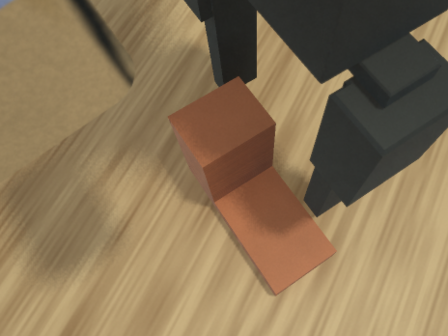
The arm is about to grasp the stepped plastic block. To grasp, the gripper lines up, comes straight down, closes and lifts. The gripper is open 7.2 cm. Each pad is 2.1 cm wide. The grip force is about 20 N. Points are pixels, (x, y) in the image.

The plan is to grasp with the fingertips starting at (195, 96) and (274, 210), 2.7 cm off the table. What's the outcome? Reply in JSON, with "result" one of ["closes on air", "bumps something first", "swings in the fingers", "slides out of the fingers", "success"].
{"result": "success"}
